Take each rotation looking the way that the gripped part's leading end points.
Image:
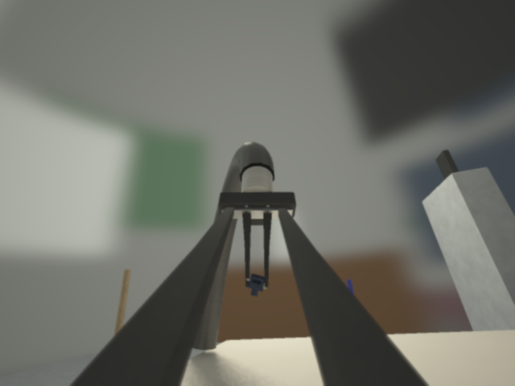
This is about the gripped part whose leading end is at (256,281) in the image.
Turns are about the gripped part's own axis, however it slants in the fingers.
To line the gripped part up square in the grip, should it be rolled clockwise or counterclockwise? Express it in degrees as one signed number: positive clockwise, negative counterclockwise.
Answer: +14
